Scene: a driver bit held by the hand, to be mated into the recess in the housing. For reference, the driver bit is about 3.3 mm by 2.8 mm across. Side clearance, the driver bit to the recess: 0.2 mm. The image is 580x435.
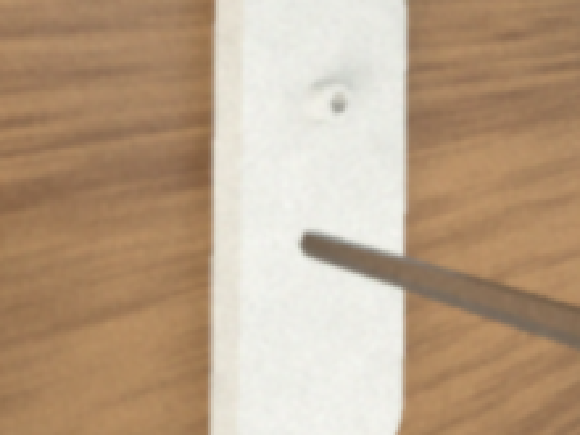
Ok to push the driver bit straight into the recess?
No. Swing the driver bit's tail end 6° further from the camera, pivoting on its tip. Shift the driver bit 1.80 cm toward the top of the picture and 1.62 cm further from the camera. Then guide it straight in.
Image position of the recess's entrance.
(339, 102)
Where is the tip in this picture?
(308, 242)
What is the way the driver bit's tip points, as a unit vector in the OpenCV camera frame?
[-0.47, 0.00, 0.88]
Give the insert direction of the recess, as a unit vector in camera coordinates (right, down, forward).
[-0.56, 0.00, 0.83]
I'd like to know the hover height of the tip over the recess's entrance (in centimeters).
1.44
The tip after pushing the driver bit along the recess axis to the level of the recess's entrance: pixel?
(232, 223)
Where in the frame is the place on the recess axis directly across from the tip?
(419, 106)
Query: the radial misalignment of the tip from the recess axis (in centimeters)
2.42
